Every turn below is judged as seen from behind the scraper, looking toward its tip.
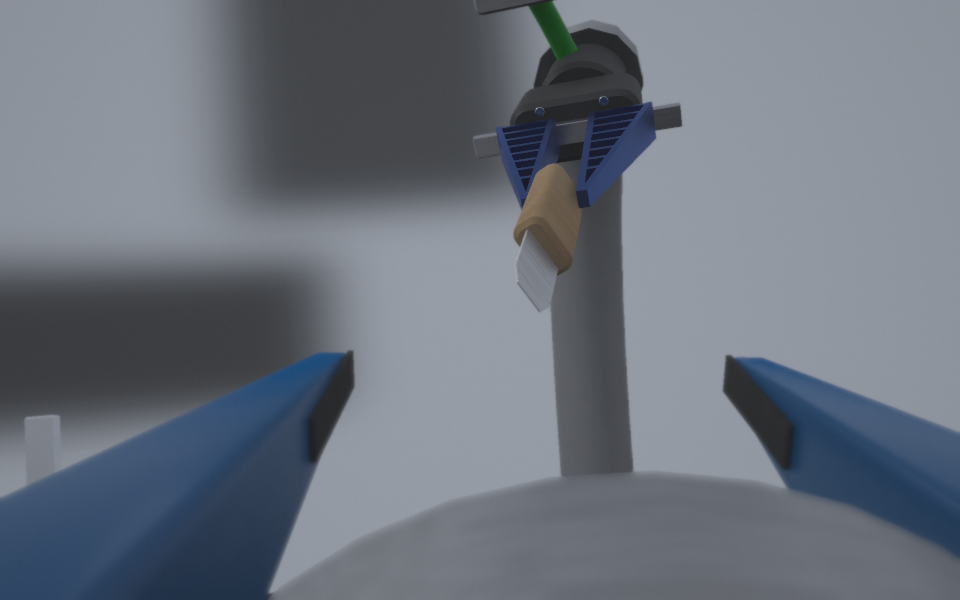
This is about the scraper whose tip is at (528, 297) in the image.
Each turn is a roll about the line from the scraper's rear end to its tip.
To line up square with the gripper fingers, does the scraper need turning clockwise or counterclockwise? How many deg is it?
counterclockwise, 25°
